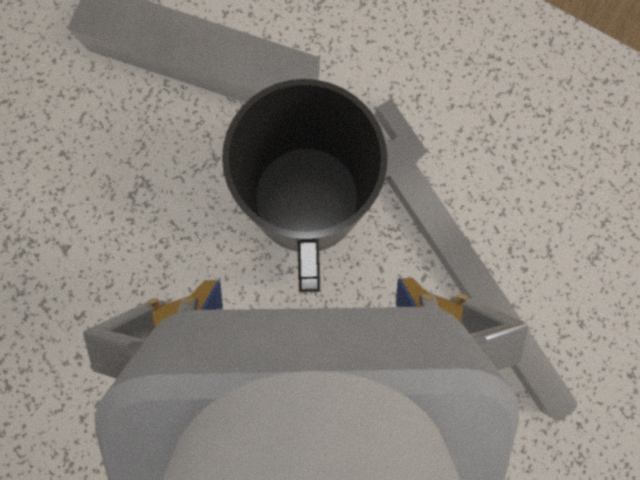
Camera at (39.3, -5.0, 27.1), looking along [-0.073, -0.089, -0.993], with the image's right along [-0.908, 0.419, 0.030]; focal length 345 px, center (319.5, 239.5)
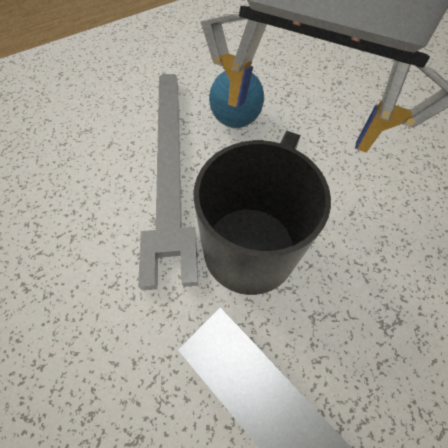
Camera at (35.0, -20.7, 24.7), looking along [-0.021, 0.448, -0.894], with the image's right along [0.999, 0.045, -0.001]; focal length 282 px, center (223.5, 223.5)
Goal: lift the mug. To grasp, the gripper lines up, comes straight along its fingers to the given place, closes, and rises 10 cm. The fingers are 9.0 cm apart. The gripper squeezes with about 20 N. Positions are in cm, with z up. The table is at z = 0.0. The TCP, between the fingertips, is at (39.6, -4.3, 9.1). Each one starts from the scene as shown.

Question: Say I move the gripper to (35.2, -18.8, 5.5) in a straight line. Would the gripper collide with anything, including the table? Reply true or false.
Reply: true

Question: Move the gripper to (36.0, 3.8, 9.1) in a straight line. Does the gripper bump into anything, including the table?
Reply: No.

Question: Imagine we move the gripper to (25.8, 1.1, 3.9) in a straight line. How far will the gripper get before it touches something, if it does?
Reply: About 4.2 cm
